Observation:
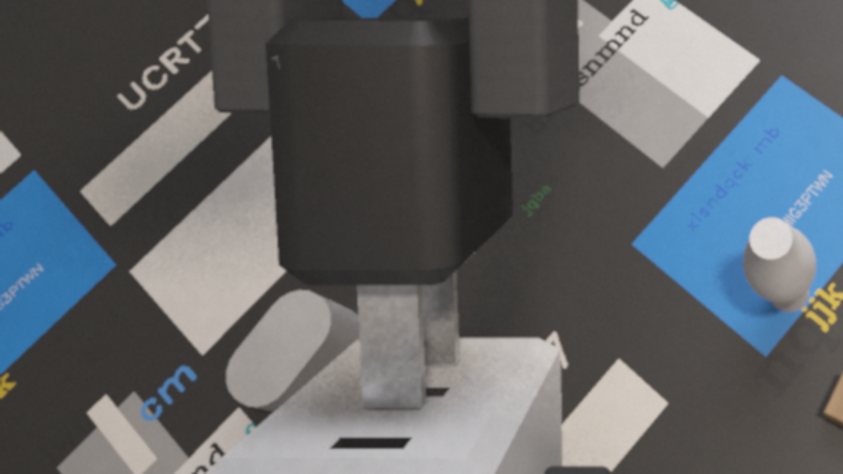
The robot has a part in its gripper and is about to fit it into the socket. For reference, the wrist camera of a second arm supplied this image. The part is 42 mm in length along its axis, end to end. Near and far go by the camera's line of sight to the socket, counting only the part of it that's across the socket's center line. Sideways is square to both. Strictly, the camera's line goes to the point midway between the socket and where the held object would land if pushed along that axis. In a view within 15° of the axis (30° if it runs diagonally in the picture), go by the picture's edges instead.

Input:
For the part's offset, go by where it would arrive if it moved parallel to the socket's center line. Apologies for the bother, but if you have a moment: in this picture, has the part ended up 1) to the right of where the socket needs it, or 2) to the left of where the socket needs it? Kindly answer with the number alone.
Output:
1
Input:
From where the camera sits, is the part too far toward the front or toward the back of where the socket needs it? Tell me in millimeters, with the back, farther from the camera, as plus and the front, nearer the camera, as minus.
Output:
+7.0 mm
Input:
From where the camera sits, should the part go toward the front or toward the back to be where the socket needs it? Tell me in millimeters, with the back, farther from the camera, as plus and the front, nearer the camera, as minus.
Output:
-7.0 mm
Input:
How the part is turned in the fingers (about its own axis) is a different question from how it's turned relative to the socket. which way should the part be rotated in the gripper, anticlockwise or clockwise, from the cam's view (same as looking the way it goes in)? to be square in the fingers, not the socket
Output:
clockwise
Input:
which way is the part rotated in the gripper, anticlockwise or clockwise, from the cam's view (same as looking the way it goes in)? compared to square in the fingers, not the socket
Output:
anticlockwise
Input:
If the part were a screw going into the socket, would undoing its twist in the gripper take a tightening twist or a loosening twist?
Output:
It would take a tightening twist of 6 degrees.
